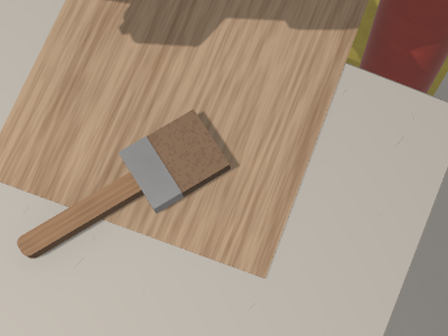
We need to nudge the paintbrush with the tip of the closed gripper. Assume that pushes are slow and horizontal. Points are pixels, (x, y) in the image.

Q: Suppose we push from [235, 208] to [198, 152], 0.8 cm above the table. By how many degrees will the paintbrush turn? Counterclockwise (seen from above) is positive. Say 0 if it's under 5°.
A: 13
